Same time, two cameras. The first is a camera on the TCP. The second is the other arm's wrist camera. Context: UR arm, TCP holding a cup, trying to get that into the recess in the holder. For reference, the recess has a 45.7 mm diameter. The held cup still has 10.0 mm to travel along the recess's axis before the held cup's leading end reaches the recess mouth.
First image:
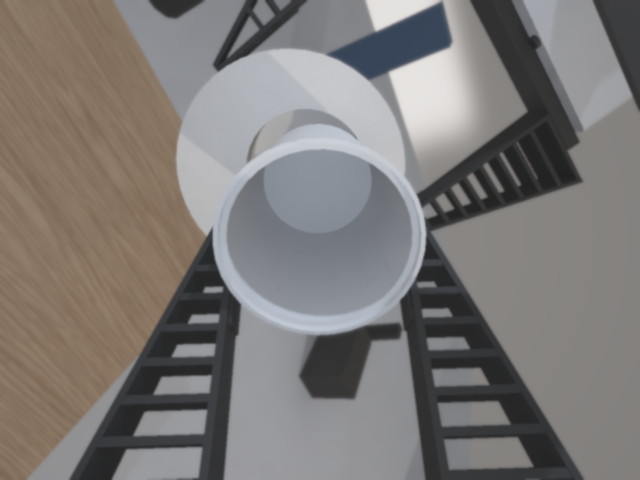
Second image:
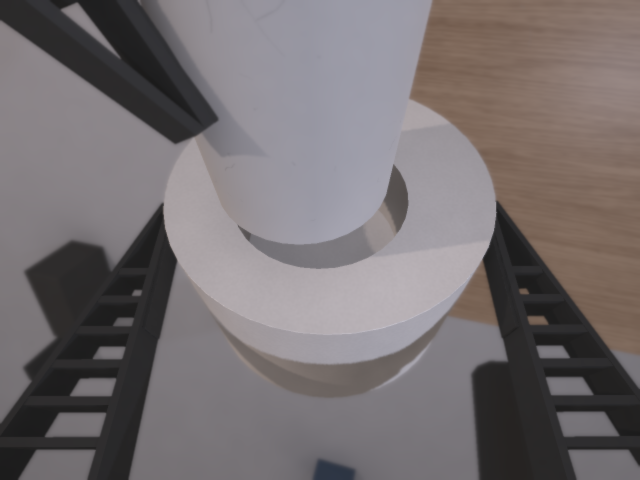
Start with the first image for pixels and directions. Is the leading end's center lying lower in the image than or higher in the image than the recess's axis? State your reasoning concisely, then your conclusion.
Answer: Leading end at (317, 182), recess at (306, 171)
Gap along the axis ≈ 10.0 mm
Pushed straight in, it lands at (317, 175)
Its miss has a component of 4.3 px down in the image
Scale that way ≈ 2.58 px/mm
Offset = 4.3 / 2.58 = 1.7 mm
Final answer: lower

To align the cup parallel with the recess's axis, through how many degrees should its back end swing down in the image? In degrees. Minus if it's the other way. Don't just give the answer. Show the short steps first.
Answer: Leading end at (317, 182)
50 mm back along its center line: (319, 232)
If it were straight, that would be at (319, 235)
The difference has a component of 2.6 px up in the image
At about 3.86 px/mm, that's 2.6 / 3.86 = 0.7 mm
Its back end leans asin(0.7 / 50) = 1° that way, so its leading end points down in the image
Final answer: 1
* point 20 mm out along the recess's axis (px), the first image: (304, 185)
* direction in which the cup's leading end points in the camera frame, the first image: [-0.03, -0.37, 0.93]
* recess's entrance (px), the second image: (320, 193)
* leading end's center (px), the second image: (302, 172)
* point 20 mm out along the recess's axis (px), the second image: (318, 132)
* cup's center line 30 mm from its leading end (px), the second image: (294, 50)
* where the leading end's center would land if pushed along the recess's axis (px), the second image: (304, 200)

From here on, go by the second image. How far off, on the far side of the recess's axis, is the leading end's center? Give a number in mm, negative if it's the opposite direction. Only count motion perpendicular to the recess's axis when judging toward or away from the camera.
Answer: -2.2
